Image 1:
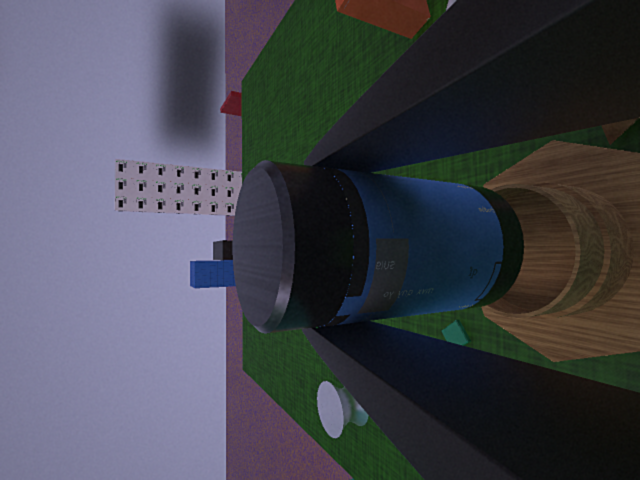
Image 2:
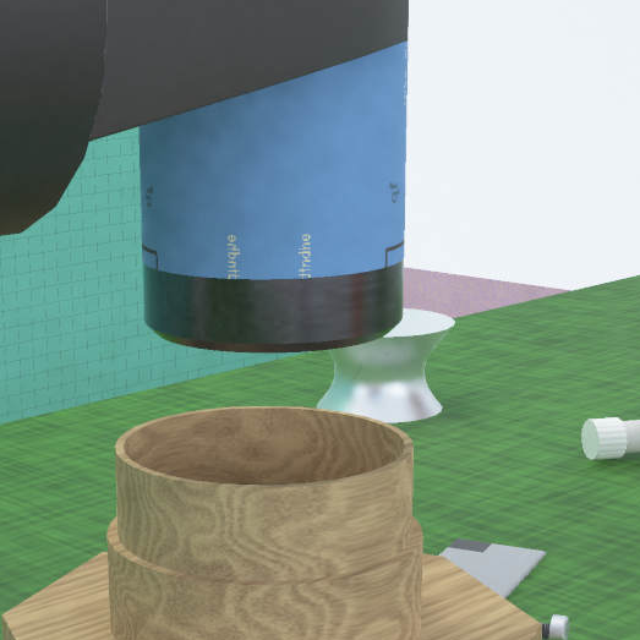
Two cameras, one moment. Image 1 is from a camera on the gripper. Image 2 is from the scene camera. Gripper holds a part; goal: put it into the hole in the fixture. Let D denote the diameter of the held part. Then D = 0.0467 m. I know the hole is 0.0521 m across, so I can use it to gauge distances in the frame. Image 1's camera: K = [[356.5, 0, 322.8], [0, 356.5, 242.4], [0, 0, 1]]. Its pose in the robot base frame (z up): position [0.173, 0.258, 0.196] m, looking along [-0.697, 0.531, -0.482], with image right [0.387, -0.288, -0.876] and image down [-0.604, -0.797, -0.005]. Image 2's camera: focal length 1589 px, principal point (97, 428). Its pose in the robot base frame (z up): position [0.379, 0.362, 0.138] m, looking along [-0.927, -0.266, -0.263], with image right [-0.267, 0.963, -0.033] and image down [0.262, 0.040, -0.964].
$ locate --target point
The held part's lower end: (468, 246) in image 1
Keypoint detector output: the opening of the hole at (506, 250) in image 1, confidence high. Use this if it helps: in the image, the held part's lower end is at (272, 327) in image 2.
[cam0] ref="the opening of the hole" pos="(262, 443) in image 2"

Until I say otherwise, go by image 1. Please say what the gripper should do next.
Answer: It's lined up and straight, so slide it straight in.
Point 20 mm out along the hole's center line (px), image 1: (474, 250)
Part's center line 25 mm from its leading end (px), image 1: (421, 246)
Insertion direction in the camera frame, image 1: [0.88, 0.01, 0.48]
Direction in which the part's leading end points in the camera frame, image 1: [0.88, 0.00, 0.48]
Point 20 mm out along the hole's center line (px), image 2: (262, 338)
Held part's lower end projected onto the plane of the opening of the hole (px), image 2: (272, 444)
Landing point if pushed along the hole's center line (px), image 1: (504, 246)
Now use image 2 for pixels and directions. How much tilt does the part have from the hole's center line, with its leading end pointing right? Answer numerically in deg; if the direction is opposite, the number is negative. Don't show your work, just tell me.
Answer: 0
